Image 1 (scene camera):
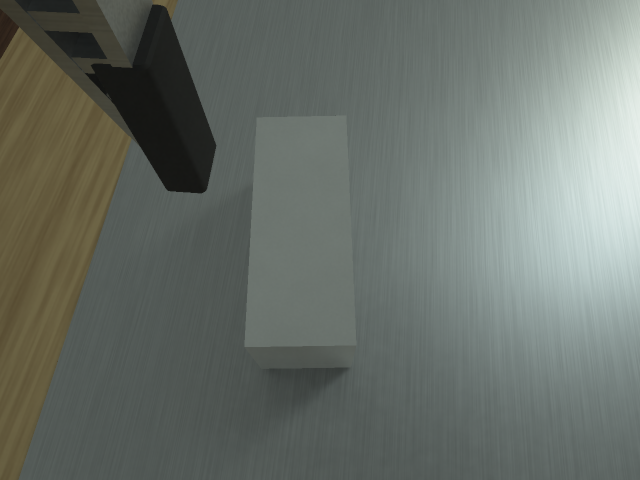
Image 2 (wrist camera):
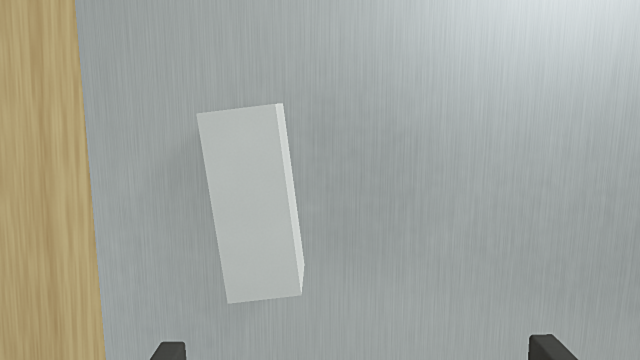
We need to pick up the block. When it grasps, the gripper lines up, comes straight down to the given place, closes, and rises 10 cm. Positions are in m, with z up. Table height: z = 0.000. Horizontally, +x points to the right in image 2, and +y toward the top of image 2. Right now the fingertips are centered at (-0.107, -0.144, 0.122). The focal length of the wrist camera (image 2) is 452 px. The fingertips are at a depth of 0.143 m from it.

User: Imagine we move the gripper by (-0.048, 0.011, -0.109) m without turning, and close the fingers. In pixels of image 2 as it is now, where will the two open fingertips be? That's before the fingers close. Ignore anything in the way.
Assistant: (156, 228) and (352, 224)

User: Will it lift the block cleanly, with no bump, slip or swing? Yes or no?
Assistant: Yes
